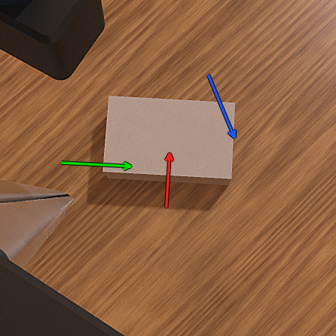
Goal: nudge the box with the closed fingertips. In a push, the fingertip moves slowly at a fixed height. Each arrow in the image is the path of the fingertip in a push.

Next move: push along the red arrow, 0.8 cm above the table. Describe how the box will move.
It slides along with almost no turn.
